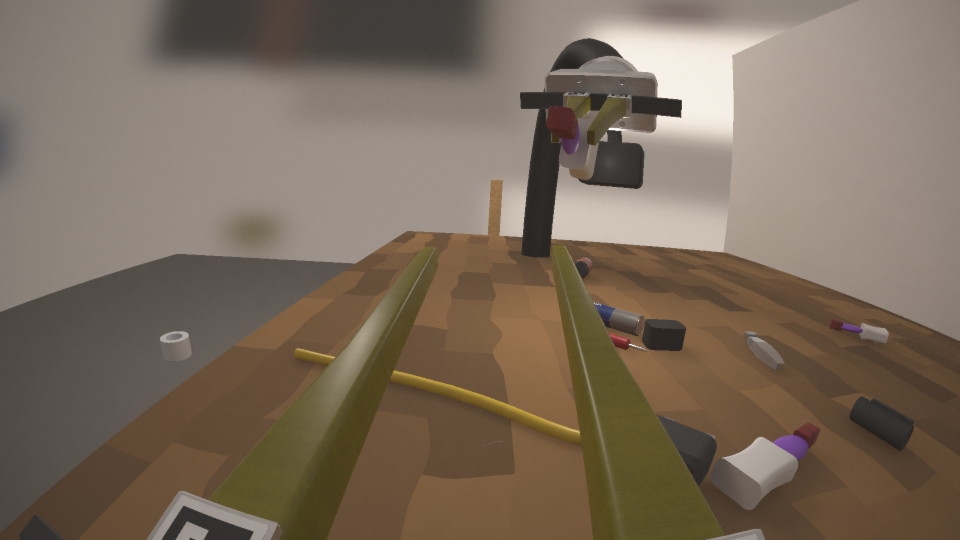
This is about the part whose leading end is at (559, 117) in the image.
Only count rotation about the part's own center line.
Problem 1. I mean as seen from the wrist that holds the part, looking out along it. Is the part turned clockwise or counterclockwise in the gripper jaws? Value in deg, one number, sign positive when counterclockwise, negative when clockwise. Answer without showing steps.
5.7

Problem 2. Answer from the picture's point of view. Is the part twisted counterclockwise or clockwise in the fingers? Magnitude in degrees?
Clockwise, 5.7°
